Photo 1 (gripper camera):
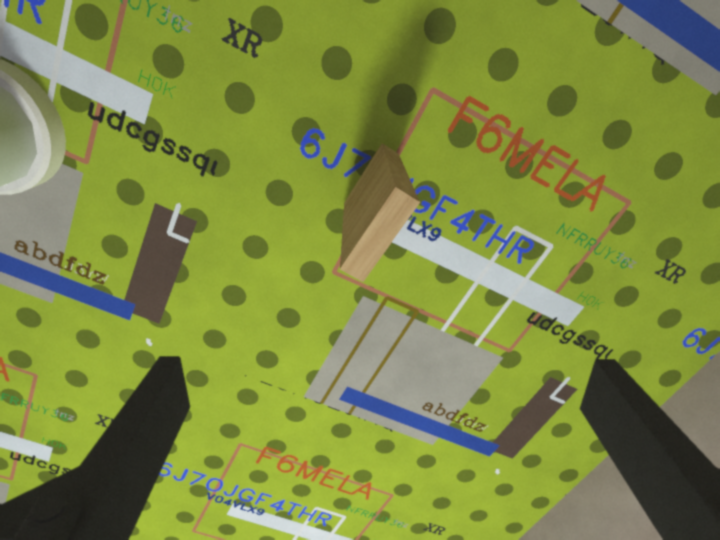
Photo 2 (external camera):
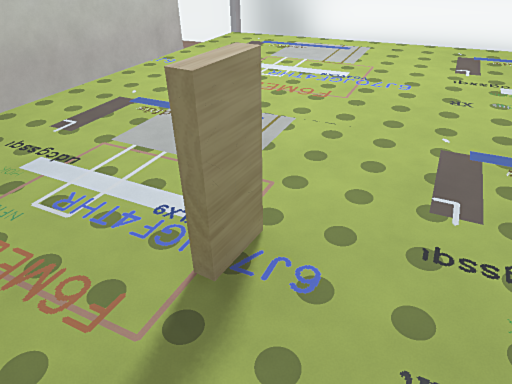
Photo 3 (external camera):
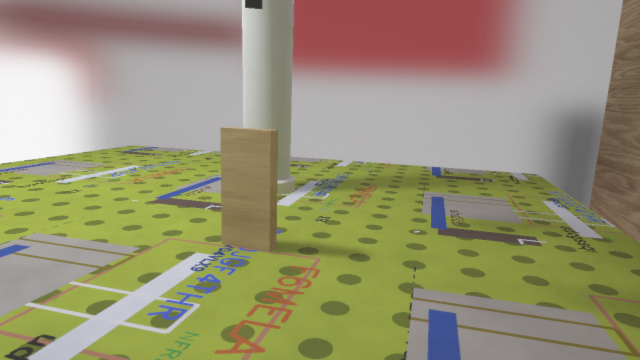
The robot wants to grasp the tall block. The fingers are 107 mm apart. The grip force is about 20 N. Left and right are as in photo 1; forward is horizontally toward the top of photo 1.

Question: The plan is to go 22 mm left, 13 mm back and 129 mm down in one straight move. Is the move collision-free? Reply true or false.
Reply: true
